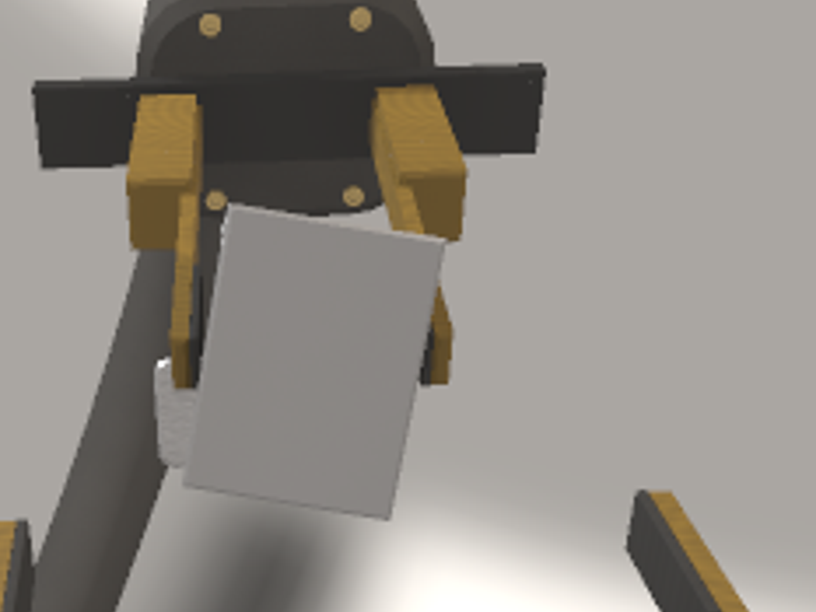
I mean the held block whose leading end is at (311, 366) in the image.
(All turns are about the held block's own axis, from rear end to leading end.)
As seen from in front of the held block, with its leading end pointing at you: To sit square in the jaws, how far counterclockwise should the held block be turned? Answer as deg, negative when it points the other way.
11
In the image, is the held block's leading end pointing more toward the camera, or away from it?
toward
